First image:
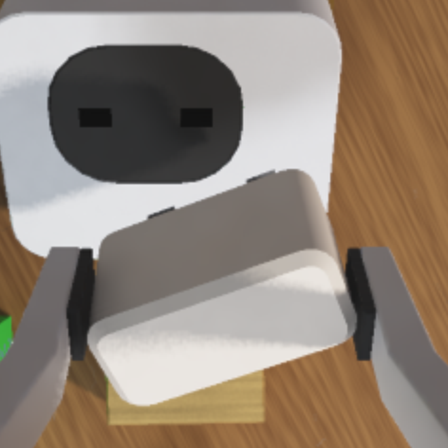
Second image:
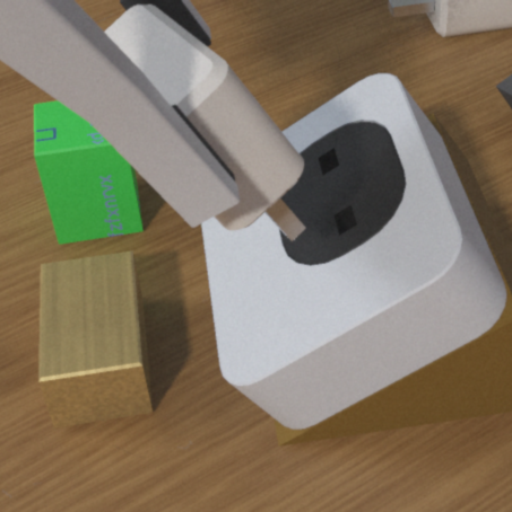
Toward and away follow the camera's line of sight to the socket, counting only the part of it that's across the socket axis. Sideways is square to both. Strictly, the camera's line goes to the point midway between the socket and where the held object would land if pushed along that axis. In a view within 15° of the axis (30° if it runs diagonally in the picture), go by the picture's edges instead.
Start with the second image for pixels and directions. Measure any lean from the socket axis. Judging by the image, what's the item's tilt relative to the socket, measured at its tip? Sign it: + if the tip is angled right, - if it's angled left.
-3°

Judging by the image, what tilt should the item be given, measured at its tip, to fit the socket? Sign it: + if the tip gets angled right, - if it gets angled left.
3°

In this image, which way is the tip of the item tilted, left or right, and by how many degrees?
Left, 3 degrees

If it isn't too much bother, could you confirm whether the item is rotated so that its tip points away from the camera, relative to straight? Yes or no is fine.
Yes

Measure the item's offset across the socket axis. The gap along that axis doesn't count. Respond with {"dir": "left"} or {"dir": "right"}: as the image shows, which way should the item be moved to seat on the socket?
{"dir": "right"}

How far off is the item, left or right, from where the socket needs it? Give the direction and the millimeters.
13.7 mm left

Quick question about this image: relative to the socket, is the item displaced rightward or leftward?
It's displaced leftward.

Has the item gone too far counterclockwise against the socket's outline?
Yes

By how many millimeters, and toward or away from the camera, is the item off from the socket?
10.8 mm toward the camera.

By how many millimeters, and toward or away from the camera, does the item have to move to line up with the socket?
10.8 mm away from the camera.

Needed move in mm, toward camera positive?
-10.8 mm

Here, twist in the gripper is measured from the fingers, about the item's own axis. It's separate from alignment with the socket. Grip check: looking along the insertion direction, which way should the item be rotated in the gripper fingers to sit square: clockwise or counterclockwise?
Clockwise

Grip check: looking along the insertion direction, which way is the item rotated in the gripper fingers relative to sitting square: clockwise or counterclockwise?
Counterclockwise
